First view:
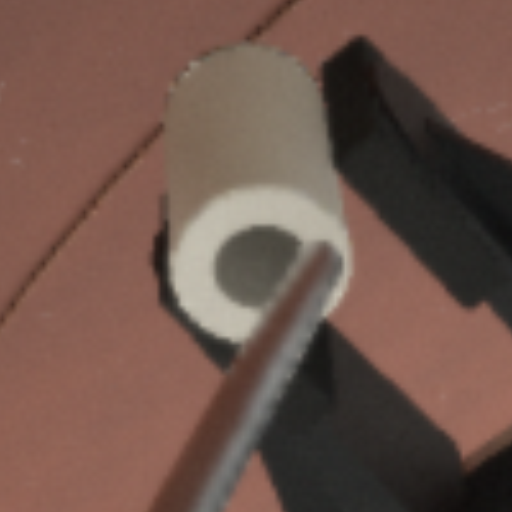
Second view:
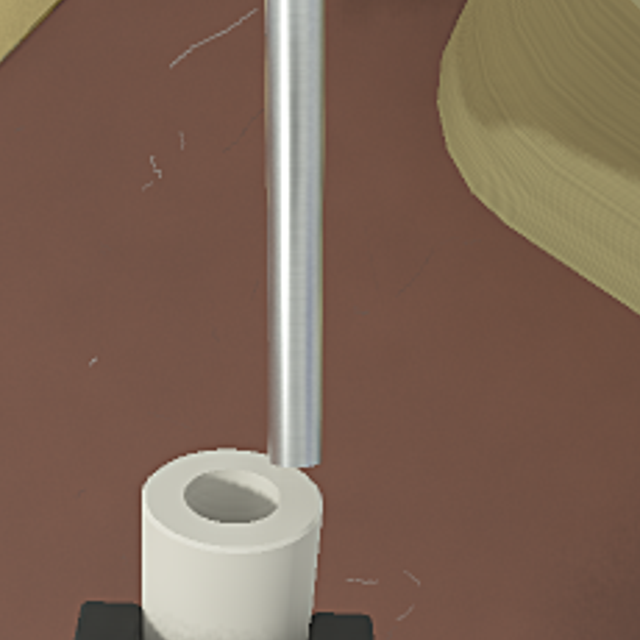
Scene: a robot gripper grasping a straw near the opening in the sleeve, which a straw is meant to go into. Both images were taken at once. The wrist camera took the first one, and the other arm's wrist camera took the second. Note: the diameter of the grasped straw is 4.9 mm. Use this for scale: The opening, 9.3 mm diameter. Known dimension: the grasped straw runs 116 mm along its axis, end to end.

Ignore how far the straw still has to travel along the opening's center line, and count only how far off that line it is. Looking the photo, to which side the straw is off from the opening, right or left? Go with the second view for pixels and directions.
Right
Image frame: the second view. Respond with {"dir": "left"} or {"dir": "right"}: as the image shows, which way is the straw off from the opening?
{"dir": "right"}
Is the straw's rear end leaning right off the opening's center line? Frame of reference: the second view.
no
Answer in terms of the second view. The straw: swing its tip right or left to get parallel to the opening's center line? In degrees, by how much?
4° left
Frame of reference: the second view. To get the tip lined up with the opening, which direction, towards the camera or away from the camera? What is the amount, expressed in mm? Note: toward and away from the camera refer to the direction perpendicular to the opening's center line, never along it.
0.9 mm away
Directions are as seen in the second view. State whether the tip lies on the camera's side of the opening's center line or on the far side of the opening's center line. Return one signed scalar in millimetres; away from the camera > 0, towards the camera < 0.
-0.9
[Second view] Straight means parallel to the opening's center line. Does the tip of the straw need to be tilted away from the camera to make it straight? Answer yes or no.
yes
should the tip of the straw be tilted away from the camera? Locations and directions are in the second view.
yes
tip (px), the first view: (318, 265)
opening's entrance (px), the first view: (261, 267)
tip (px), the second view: (295, 460)
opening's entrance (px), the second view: (232, 495)
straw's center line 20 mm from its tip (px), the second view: (295, 236)
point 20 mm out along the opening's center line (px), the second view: (241, 301)
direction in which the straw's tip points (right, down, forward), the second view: [0.02, 0.94, 0.35]
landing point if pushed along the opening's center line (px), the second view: (291, 505)
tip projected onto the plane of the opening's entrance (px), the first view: (314, 239)
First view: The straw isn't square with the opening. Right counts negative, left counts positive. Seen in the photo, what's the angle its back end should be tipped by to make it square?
-13°
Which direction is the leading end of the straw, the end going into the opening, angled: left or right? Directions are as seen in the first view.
right
